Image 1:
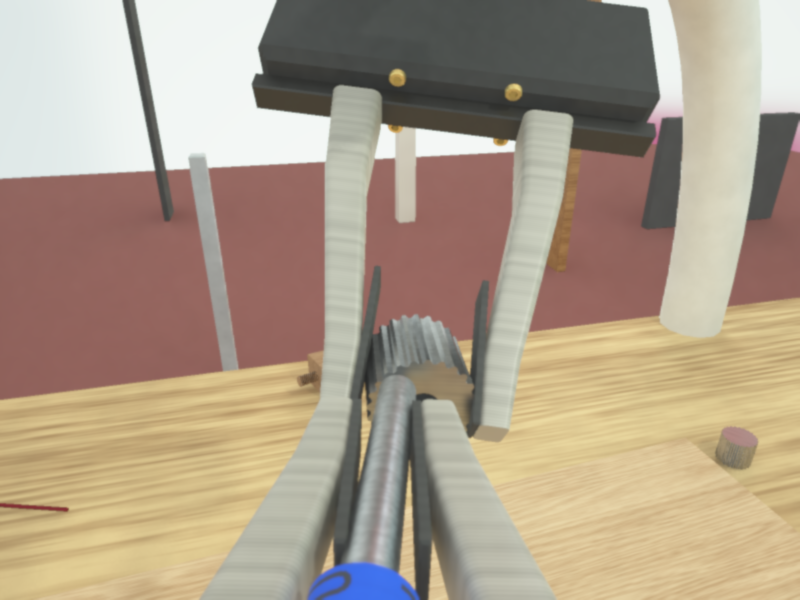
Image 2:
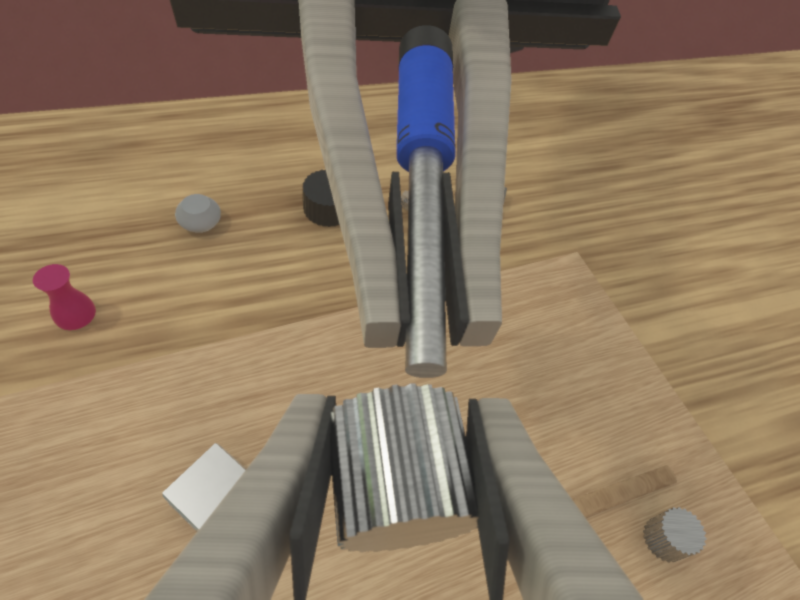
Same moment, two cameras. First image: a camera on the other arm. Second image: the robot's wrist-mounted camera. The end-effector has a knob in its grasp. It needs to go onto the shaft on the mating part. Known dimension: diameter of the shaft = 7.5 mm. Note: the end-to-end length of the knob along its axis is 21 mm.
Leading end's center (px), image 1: (422,408)
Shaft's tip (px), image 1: (397,391)
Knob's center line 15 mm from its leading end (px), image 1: (414,371)
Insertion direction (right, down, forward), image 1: [-0.07, 0.33, -0.94]
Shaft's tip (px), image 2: (425,370)
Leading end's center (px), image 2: (393,412)
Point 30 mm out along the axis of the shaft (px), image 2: (426,553)
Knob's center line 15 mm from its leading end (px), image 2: (405,495)
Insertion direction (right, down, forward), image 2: [0.02, -0.87, 0.49]
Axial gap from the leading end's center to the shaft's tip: 5.8 mm
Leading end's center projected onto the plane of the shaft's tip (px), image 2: (394,382)
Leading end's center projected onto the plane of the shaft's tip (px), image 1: (421,422)

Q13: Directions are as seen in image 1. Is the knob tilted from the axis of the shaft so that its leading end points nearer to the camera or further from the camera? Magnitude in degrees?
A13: 4° further

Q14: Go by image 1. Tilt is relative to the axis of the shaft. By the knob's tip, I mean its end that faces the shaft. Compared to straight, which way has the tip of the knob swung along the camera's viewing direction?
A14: Away from the camera

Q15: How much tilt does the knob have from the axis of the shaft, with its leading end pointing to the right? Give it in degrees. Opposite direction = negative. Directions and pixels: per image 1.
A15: 10

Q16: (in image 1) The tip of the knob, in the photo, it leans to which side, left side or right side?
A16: right

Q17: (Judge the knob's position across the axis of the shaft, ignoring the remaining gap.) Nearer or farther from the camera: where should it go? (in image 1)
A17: nearer

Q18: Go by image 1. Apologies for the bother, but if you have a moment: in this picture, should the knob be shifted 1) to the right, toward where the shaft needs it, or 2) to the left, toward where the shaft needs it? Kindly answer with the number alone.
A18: 2

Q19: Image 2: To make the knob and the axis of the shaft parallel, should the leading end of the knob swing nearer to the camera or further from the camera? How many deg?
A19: 4° nearer
